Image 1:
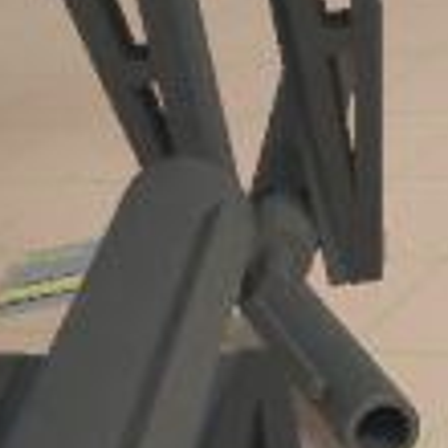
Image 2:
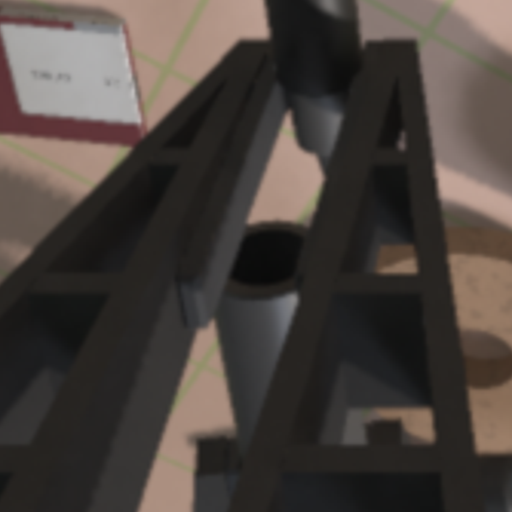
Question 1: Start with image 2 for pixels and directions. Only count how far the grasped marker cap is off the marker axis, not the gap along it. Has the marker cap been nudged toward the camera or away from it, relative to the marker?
Toward it
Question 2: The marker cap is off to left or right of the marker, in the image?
Left
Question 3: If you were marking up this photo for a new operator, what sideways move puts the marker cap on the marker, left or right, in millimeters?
Right, 7 mm
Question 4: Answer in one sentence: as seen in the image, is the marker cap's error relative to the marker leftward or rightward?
Its error is leftward.
